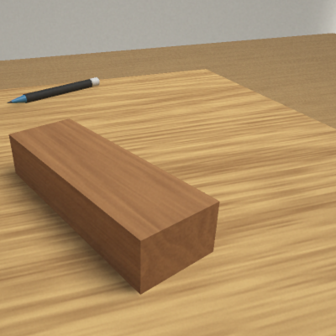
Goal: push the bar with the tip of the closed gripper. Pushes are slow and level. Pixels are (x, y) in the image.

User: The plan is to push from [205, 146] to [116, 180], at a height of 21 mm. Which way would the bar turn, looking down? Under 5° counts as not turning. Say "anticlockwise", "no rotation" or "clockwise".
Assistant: clockwise
